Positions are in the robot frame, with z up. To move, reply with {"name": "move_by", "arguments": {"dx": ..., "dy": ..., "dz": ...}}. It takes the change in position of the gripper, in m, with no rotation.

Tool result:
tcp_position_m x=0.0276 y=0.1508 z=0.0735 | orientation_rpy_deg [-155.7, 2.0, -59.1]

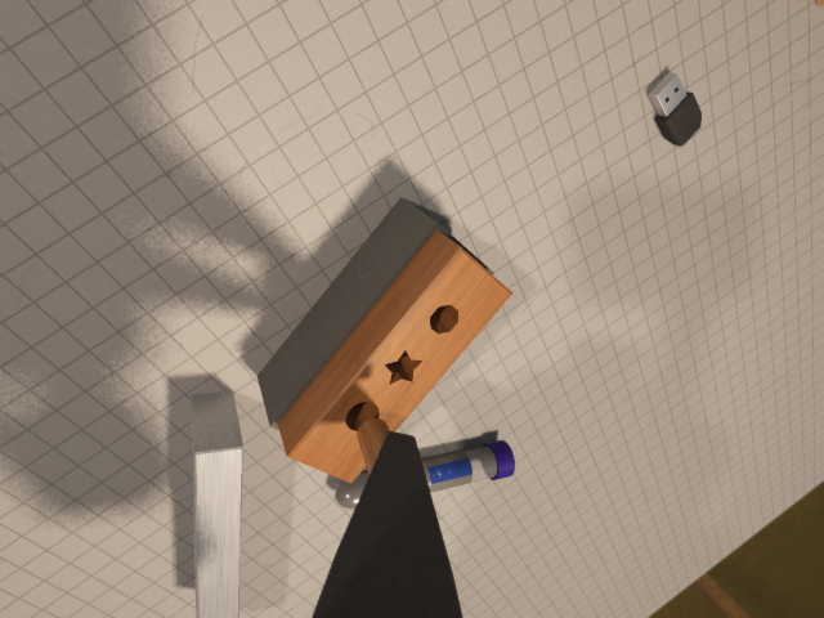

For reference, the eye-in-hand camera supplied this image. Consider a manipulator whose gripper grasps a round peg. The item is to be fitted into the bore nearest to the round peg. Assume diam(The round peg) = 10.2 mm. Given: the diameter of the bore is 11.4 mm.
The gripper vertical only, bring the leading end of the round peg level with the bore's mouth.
{"name": "move_by", "arguments": {"dx": 0.0000, "dy": 0.0000, "dz": -0.0076}}
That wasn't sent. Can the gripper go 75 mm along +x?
{"name": "move_by", "arguments": {"dx": 0.0750, "dy": 0.0000, "dz": 0.0000}}
